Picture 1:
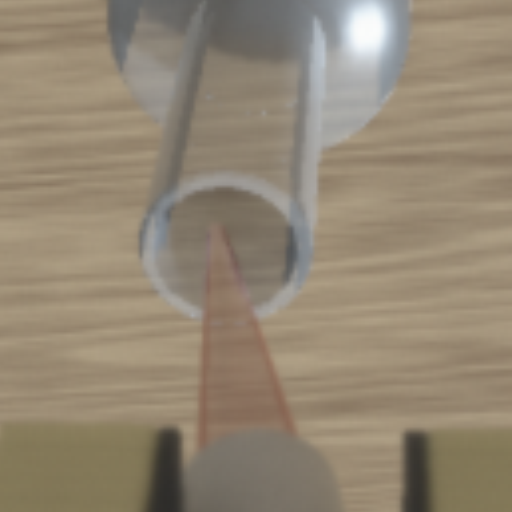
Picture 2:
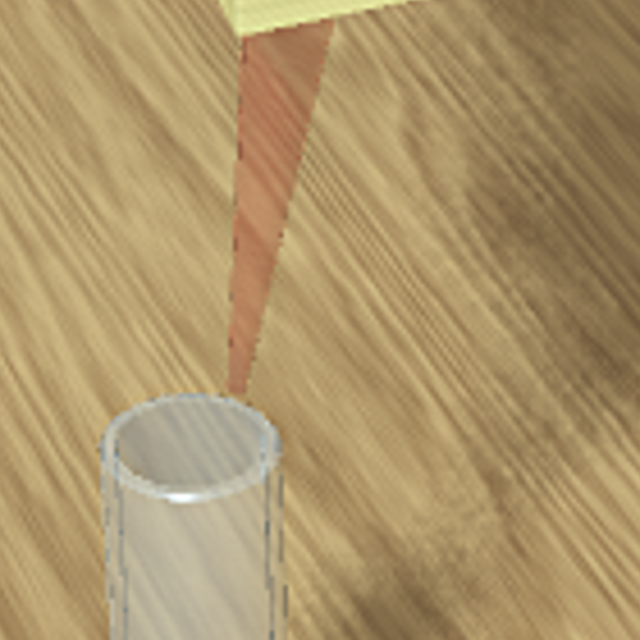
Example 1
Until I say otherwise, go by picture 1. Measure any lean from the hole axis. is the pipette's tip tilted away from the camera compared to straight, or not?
yes
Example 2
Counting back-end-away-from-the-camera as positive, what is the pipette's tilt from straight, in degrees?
-8 degrees
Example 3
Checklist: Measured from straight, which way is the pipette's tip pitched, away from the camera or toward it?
The tip is pitched 8° away from the camera.
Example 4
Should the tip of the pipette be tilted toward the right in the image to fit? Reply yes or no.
yes
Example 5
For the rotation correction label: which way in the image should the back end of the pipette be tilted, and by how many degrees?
Left, 7°
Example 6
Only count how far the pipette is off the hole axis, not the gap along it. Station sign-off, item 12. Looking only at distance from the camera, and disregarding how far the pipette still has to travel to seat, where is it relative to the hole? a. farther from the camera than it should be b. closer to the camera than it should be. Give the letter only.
b
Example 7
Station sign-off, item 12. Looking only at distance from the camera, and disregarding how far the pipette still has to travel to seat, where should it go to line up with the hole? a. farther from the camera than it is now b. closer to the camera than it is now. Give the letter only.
a
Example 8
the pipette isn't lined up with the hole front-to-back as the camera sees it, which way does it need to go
back, away from the camera
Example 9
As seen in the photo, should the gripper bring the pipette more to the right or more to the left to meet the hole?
It should bring it more to the right.
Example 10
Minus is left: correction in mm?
1 mm
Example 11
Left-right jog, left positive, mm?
-1 mm
